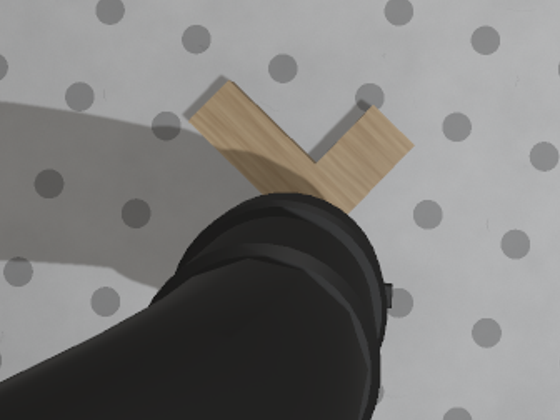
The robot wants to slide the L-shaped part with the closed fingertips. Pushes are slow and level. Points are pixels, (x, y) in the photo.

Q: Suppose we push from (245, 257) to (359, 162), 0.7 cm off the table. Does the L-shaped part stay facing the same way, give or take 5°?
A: No
